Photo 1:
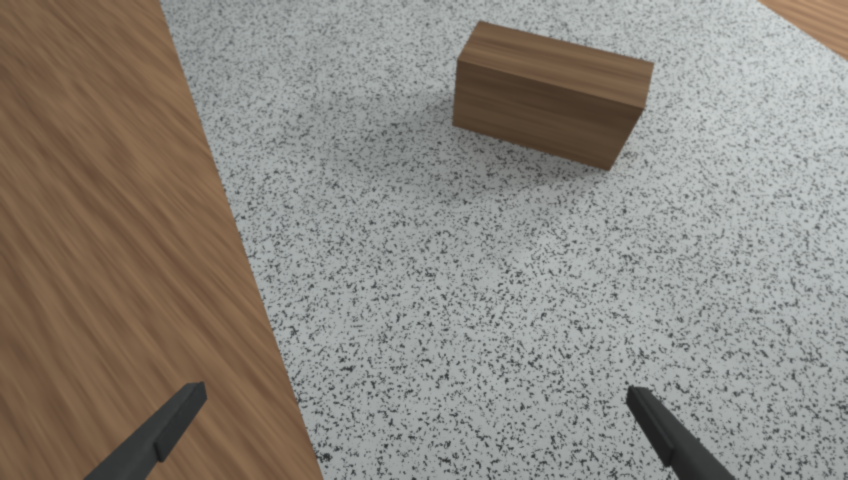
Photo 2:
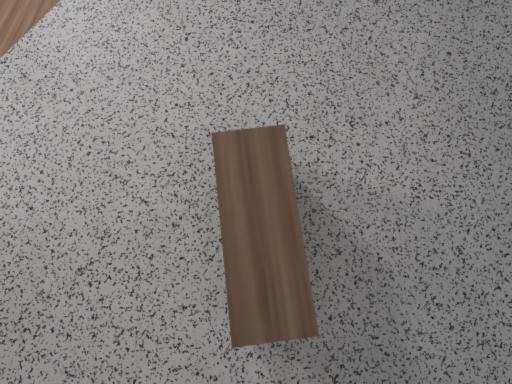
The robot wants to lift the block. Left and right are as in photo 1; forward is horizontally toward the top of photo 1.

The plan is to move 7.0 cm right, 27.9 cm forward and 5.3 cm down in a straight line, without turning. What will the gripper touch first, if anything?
Nothing
